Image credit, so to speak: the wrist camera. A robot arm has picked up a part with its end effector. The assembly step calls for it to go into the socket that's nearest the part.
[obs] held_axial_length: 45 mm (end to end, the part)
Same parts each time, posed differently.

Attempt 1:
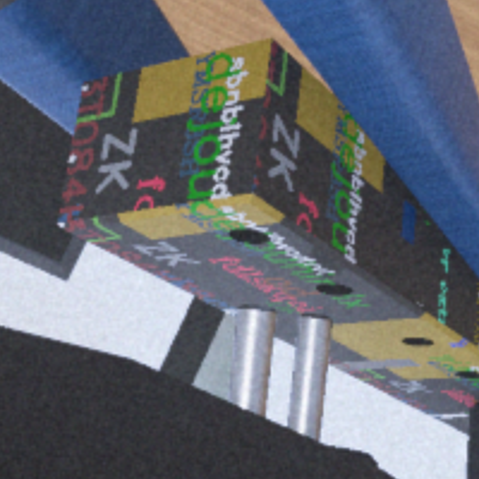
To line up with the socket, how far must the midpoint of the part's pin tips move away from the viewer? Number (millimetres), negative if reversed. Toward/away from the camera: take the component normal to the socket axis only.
0.0
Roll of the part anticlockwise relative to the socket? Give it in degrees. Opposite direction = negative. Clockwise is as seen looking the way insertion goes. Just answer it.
-13
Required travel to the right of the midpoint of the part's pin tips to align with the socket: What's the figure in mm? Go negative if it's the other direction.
0.0

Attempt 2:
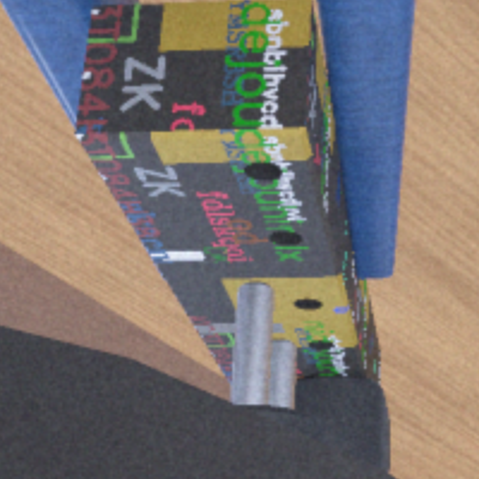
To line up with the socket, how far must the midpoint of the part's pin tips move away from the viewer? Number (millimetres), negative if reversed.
0.0
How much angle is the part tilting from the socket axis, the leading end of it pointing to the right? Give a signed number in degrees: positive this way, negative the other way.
0
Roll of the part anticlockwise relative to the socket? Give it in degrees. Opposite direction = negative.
0
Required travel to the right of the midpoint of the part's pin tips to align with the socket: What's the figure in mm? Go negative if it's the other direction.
0.0

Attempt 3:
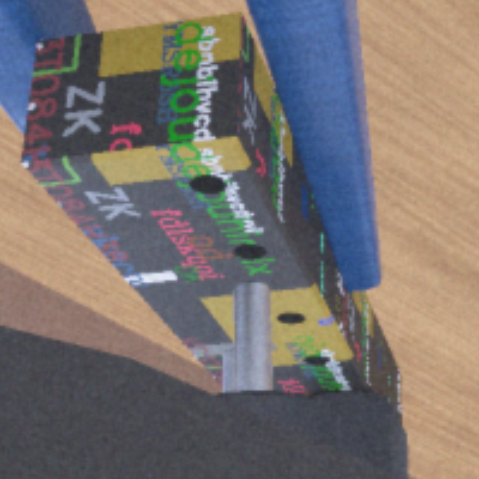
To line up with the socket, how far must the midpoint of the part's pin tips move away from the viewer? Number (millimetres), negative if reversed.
0.9
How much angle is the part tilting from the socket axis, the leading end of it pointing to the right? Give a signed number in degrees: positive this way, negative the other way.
-2
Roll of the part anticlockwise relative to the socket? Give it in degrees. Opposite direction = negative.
-21
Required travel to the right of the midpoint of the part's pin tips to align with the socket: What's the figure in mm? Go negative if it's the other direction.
-2.4

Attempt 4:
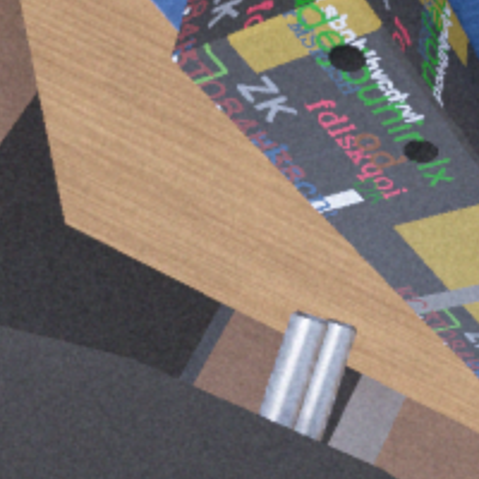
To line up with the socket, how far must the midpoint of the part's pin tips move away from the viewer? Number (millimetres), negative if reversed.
-5.0
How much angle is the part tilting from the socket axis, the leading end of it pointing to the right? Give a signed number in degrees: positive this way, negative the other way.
10
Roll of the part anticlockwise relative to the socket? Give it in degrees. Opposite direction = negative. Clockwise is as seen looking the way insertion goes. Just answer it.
-29
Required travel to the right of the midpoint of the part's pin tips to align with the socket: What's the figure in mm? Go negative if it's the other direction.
3.1
